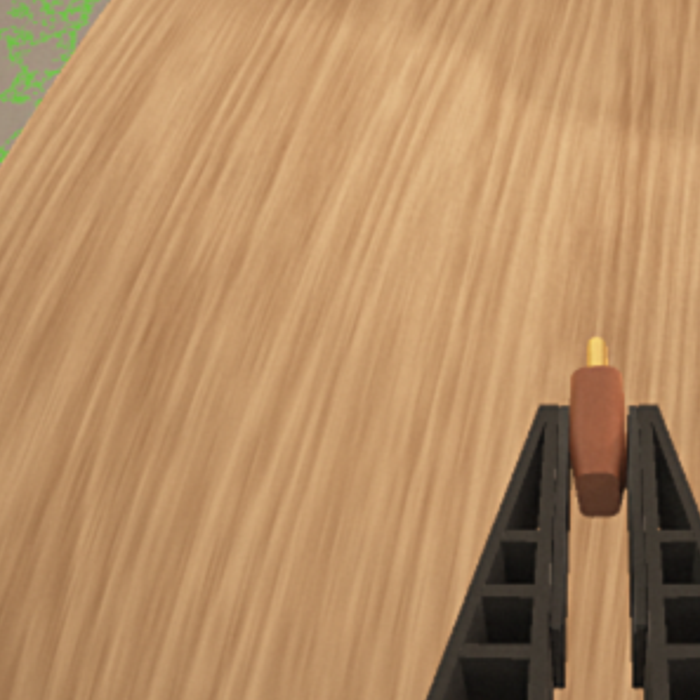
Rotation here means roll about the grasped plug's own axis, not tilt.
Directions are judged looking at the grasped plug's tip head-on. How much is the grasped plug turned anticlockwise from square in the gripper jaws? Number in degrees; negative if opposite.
-5
